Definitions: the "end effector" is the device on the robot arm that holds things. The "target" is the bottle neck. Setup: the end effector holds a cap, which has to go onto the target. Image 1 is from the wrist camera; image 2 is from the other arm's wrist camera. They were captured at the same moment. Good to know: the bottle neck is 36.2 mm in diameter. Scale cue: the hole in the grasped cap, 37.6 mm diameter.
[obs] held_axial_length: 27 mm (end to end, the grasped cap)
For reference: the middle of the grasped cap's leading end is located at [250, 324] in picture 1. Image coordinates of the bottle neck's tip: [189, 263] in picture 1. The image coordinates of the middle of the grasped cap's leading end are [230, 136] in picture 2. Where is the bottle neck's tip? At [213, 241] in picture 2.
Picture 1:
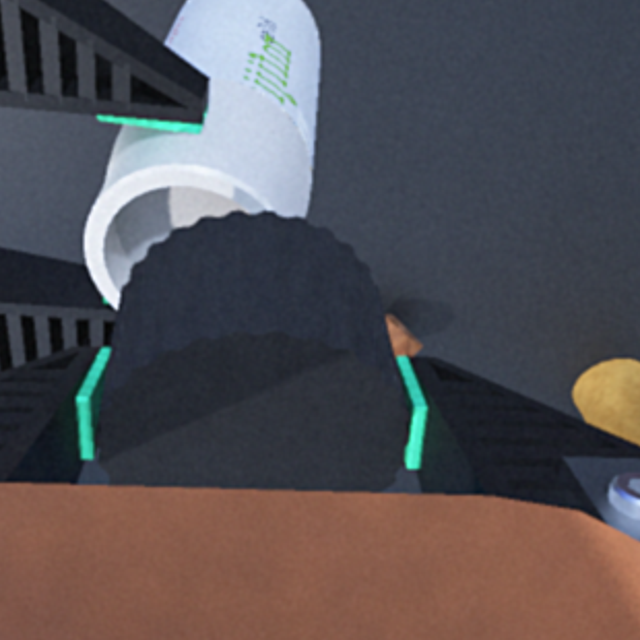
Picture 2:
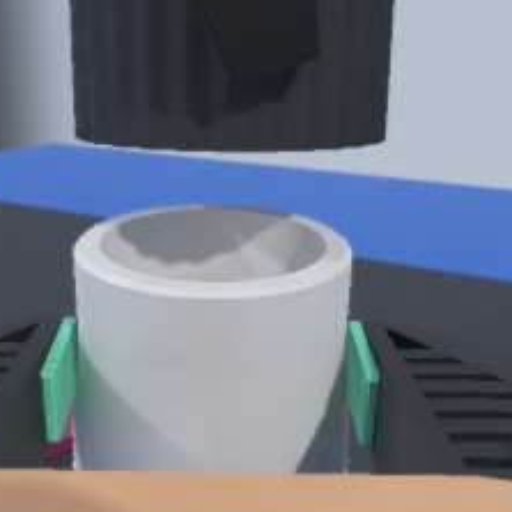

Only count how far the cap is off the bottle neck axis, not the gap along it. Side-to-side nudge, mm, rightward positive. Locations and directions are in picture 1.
-11.9 mm
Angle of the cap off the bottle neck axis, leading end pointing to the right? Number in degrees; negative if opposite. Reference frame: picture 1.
-7
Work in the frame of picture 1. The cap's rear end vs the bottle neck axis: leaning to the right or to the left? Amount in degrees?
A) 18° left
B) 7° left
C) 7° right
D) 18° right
C
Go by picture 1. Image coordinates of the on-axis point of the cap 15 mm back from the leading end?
[252, 388]
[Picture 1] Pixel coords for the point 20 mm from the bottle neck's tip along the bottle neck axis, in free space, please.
[168, 338]
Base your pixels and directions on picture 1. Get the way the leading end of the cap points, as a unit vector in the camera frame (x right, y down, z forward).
[-0.04, -0.66, 0.75]
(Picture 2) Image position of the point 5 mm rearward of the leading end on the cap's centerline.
[230, 99]
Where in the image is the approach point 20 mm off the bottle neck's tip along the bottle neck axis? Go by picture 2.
[215, 85]
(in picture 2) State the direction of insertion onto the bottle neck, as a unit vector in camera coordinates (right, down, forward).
[-0.02, 0.91, 0.40]
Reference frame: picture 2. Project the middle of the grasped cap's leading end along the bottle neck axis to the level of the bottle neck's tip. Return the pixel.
[228, 215]
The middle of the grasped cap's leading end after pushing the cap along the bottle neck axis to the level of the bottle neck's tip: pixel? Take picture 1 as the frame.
[256, 282]
